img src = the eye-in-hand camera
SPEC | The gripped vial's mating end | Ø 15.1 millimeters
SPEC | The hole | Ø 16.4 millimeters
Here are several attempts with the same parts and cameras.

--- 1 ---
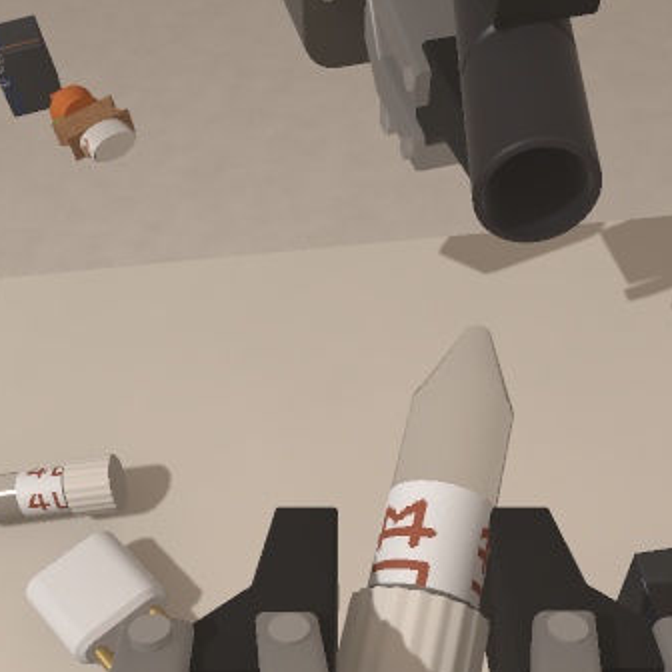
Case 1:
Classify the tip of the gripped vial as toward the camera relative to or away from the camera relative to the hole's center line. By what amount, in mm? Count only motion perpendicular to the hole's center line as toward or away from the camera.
away, 8.5 mm
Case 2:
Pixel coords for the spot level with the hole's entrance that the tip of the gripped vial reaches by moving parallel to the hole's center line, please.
[470, 250]
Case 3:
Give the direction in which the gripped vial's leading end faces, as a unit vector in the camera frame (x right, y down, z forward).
[0.22, -0.91, 0.34]

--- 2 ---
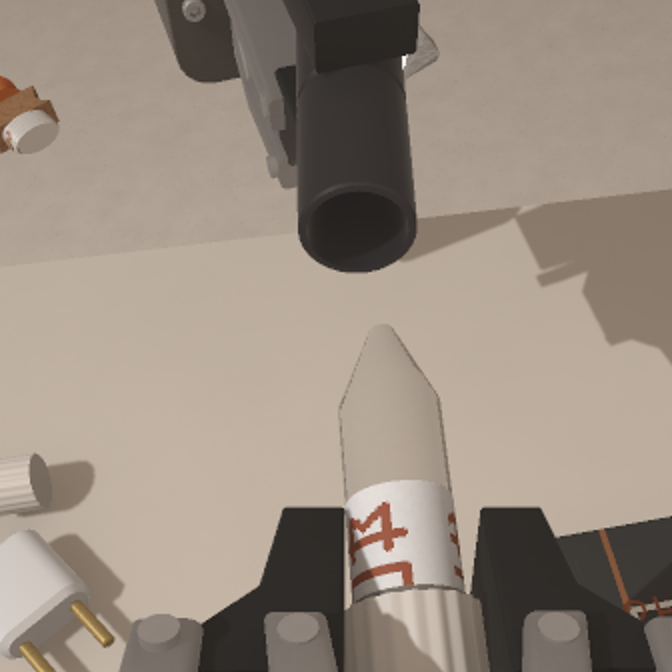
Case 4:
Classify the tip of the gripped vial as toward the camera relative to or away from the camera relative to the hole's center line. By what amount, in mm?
away, 1.7 mm
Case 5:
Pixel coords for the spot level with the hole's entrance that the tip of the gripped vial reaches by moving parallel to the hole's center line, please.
[375, 239]
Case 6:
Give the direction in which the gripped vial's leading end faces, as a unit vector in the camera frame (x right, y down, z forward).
[-0.08, -0.92, 0.37]

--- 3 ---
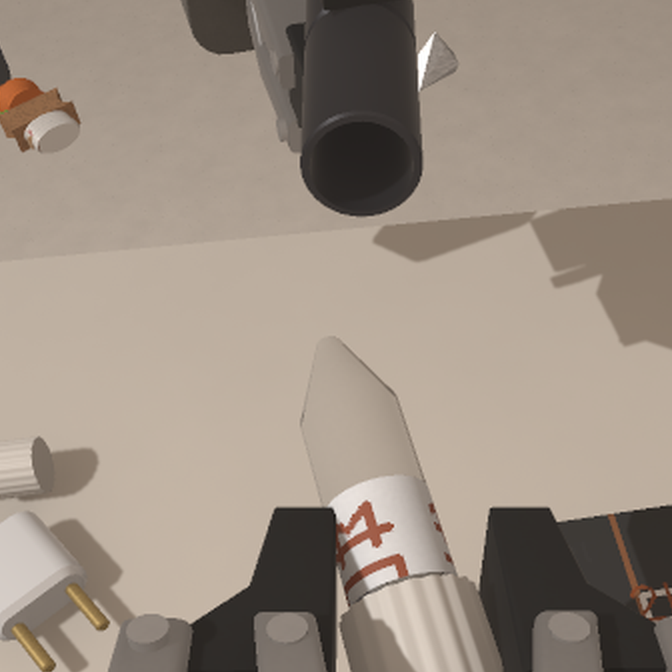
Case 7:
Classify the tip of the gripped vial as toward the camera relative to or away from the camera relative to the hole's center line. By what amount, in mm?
away, 11.9 mm
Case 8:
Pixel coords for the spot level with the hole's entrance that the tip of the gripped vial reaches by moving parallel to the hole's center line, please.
[330, 228]
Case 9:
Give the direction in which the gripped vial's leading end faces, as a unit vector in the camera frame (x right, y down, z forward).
[-0.26, -0.87, 0.42]
